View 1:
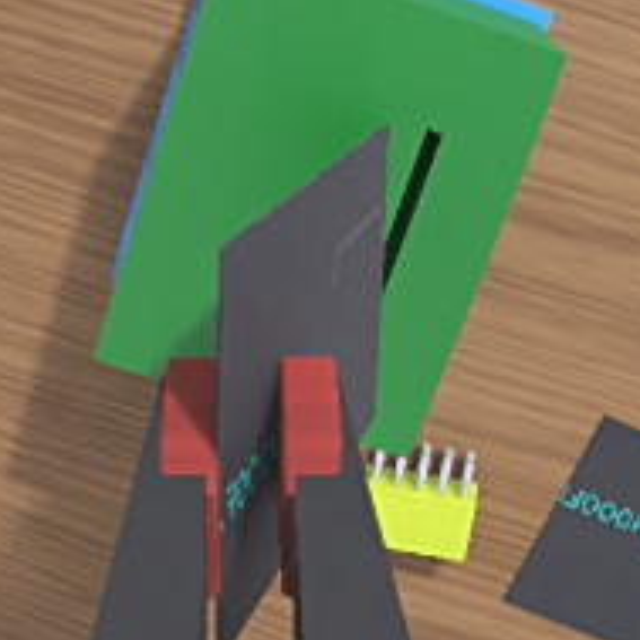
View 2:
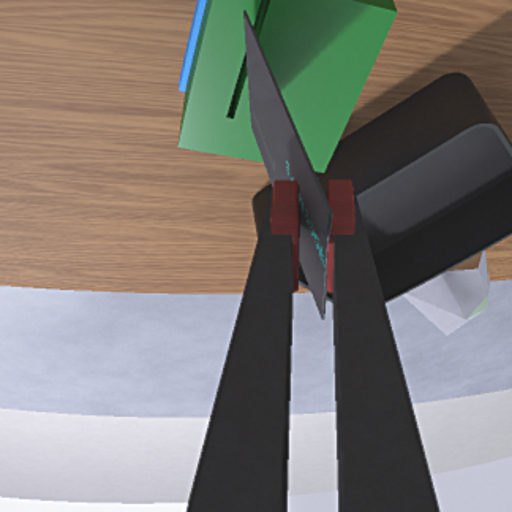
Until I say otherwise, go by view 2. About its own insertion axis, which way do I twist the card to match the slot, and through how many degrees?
Clockwise, through 17 degrees.
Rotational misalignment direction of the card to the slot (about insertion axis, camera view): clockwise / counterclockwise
counterclockwise
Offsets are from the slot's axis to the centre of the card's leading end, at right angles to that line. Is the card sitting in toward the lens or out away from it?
out
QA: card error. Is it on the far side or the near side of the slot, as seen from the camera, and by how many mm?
Far side, 2 mm
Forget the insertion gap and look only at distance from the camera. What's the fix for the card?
Move it toward the camera.
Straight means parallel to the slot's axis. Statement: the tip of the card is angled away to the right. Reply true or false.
false
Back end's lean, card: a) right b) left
a
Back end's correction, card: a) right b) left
b
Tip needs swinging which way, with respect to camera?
Away from the camera.
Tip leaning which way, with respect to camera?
Toward the camera.
